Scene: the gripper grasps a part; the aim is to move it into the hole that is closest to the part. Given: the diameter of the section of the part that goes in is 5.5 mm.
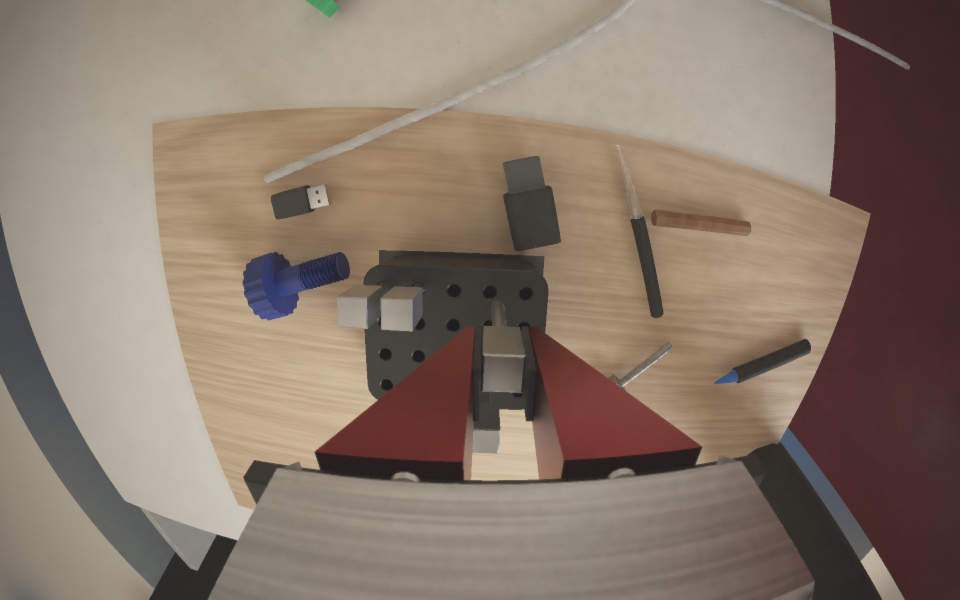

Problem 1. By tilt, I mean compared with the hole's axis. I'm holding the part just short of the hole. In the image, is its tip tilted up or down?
Up
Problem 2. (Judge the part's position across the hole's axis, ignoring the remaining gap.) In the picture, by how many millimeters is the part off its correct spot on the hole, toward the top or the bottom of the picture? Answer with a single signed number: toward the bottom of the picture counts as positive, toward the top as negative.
+2.8 mm
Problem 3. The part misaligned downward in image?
Yes
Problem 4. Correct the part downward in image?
No
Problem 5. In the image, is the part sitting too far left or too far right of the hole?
Right
